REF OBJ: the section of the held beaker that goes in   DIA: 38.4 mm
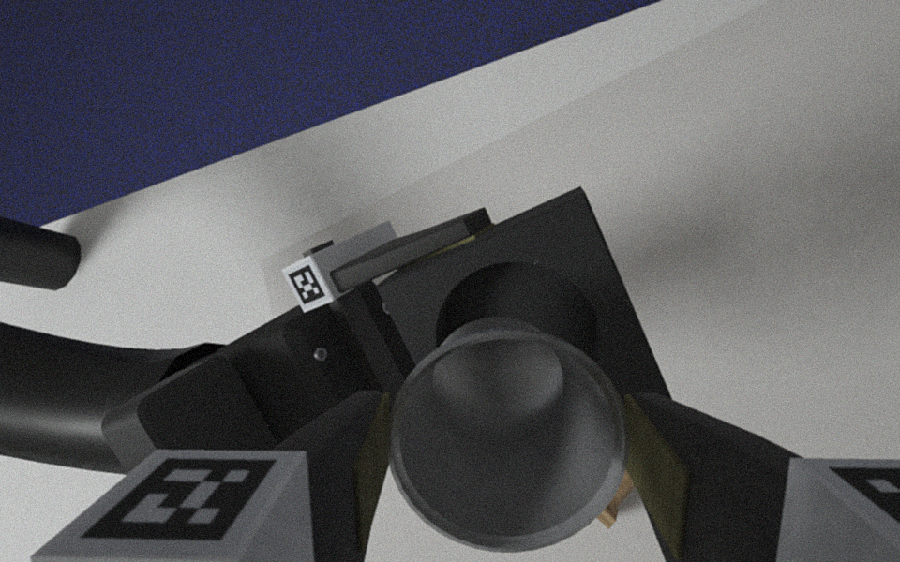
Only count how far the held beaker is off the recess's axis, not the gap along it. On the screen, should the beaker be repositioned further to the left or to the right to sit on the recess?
It should be repositioned further to the right.
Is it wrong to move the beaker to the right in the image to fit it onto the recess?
No
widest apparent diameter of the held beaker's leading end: 136 px
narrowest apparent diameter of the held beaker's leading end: 127 px
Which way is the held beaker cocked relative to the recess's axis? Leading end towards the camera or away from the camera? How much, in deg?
5.6° away
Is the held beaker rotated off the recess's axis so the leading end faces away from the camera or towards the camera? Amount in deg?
5.6° away
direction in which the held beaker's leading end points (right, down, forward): [0.04, -0.19, 0.98]
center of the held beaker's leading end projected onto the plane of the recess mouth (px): [502, 363]
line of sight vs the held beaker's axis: 23.1°
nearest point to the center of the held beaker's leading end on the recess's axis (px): [512, 359]
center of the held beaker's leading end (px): [497, 382]
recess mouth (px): [515, 341]
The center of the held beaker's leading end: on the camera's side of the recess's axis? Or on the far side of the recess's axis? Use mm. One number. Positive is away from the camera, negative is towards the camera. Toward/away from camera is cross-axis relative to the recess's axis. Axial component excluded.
8.1
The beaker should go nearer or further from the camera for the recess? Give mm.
Nearer, 8.1 mm.
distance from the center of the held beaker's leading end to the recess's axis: 8.5 mm
